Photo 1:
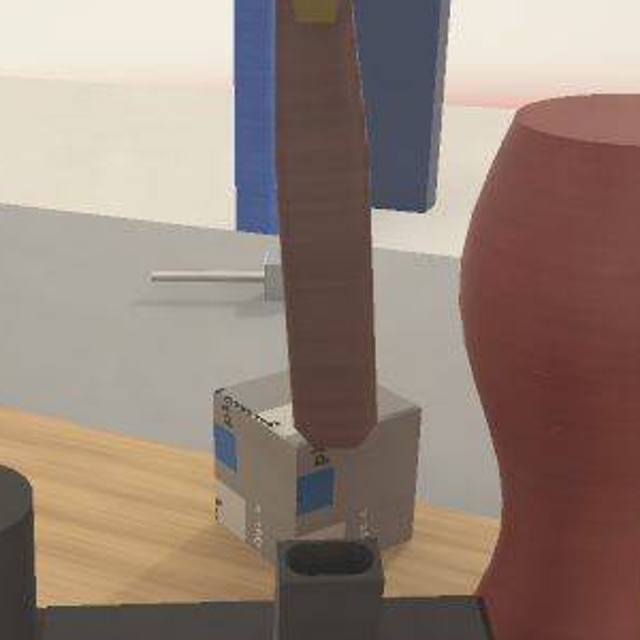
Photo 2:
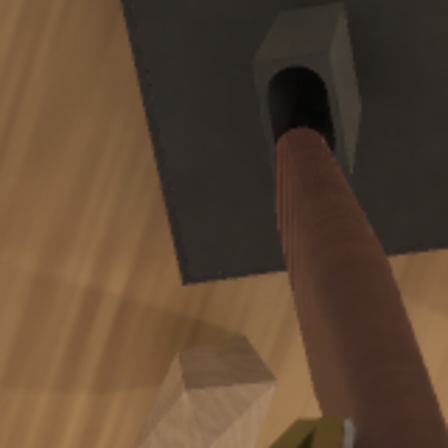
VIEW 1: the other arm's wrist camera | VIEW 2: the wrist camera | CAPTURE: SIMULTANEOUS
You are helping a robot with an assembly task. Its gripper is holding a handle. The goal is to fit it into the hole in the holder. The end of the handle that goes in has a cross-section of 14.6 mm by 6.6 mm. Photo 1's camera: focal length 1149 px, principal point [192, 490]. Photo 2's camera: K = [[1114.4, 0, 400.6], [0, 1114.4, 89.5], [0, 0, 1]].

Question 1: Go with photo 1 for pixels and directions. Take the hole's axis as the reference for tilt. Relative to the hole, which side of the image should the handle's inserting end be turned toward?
Left

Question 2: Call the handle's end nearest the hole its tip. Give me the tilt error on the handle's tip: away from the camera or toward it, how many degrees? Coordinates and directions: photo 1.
Toward the camera, 10°

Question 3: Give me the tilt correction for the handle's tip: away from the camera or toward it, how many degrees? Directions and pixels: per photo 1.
Away from the camera, 10°

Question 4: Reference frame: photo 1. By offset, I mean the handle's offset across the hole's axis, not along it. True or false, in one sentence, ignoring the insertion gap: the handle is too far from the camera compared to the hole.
True, it is too far from the camera.

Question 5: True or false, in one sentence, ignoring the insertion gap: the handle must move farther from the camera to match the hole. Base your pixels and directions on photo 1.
False, it must not move farther from the camera.

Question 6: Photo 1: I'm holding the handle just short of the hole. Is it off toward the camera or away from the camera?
It's off away from the camera.

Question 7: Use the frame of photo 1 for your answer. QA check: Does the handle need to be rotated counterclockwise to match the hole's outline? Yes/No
Yes

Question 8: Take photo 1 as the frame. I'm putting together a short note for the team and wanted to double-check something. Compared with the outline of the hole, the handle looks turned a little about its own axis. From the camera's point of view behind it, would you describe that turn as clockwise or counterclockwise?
Clockwise

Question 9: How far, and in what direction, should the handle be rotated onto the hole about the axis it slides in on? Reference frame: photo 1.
8 degrees counterclockwise
